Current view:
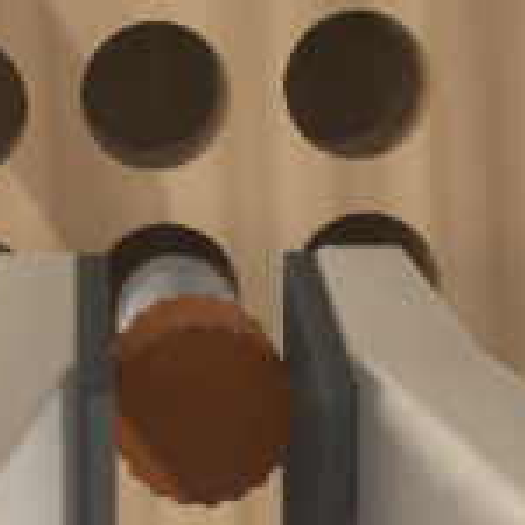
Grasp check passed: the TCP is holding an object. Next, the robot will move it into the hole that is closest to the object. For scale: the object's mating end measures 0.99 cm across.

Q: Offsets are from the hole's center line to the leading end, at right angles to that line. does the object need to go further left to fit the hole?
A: yes
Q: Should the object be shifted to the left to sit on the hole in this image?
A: Yes
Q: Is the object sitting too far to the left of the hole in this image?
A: No
